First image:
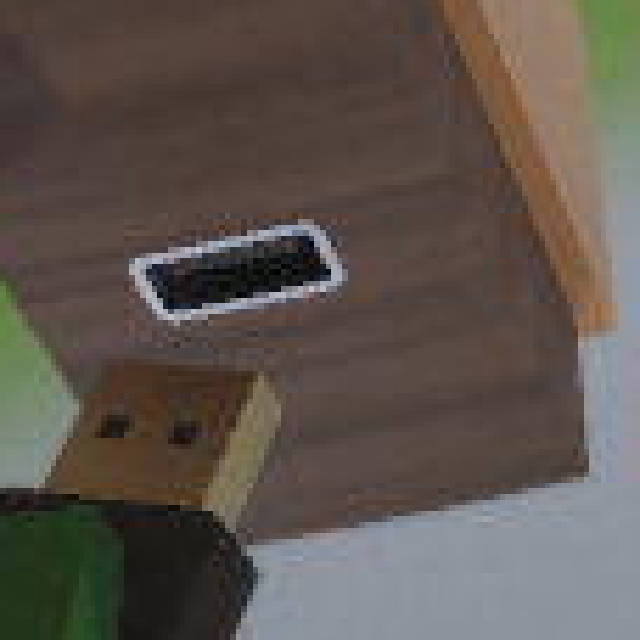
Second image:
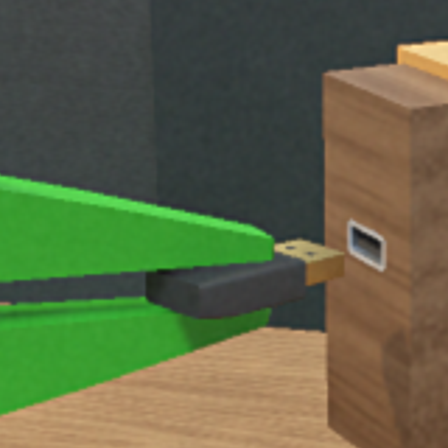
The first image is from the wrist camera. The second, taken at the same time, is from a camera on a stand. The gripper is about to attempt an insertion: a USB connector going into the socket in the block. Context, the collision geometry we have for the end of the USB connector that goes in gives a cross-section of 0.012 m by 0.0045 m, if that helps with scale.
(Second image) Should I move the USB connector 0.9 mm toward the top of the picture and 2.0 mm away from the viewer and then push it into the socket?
No. Tilt the USB connector's back end 3.0° toward the top of the picture and 18.4° away from the viewer, pivoting on its leading end. Then make that move, and push it straight in.
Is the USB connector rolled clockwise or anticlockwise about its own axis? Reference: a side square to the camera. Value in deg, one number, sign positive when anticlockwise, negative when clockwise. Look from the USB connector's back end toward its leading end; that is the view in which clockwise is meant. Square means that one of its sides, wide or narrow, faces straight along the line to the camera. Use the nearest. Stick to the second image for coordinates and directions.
-22.1
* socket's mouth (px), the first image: x=236, y=273
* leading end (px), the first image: x=193, y=384
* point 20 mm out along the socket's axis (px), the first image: x=214, y=487
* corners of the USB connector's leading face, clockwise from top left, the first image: x=103, y=358, x=260, y=368, x=286, y=409, x=131, y=397
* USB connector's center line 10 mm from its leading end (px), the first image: x=138, y=503
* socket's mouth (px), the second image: x=366, y=245
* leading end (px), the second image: x=322, y=257
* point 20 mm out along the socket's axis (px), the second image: x=269, y=261
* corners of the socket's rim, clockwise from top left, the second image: x=350, y=224, x=382, y=241, x=382, y=267, x=350, y=249
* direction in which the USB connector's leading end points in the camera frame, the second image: [0.66, -0.17, 0.73]
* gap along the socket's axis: 10.4 mm
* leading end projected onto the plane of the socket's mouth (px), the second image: x=372, y=249
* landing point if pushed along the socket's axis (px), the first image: x=206, y=277
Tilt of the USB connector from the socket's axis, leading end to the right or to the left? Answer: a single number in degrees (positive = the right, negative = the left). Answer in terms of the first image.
14.9
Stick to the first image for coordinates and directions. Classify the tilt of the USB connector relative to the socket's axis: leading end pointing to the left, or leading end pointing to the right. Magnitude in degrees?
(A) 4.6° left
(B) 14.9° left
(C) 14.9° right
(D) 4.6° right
C
